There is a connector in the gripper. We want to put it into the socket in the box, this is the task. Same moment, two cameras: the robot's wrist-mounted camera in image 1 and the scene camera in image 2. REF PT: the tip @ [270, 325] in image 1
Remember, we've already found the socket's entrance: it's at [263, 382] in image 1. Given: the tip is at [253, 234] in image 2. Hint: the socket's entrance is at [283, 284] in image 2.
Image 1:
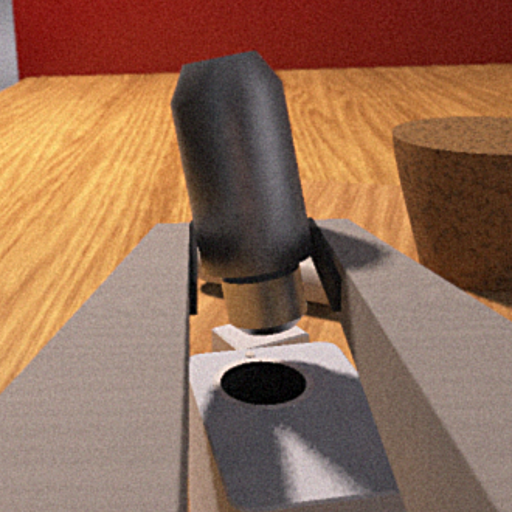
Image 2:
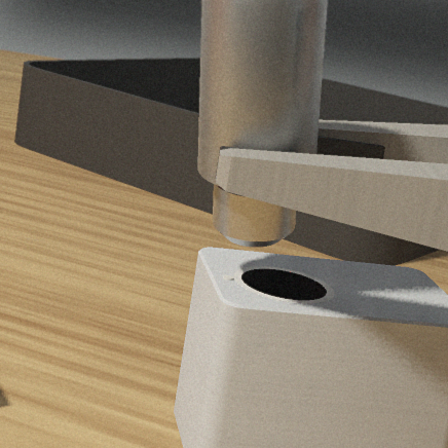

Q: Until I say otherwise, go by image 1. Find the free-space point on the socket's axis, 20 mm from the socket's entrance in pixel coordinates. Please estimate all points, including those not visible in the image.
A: [262, 288]
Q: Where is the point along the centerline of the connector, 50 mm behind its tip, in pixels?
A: [224, 84]
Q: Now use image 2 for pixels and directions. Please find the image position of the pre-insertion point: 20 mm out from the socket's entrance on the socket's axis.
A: [300, 187]
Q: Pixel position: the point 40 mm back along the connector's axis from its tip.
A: [262, 39]
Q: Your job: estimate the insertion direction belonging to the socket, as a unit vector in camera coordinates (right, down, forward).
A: [-0.14, 0.97, 0.21]
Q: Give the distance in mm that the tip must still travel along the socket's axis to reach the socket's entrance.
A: 9 mm
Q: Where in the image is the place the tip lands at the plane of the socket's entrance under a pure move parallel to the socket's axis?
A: [246, 275]
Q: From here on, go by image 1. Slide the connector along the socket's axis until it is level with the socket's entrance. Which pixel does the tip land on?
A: [270, 363]
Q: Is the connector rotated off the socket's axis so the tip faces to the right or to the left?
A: right
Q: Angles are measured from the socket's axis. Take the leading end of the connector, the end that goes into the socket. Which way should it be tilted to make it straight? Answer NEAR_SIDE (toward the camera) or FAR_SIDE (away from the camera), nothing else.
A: FAR_SIDE
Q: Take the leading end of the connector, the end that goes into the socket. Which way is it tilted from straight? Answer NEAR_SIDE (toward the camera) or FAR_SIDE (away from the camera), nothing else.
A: NEAR_SIDE
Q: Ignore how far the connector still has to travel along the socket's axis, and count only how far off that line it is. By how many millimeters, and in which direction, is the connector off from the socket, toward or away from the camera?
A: 8 mm away from the camera
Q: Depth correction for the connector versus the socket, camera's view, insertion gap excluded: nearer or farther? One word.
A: nearer
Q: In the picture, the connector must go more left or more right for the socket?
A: More left
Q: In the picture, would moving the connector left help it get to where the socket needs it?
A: Yes
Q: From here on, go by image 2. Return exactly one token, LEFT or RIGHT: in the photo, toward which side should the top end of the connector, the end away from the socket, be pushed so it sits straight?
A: RIGHT
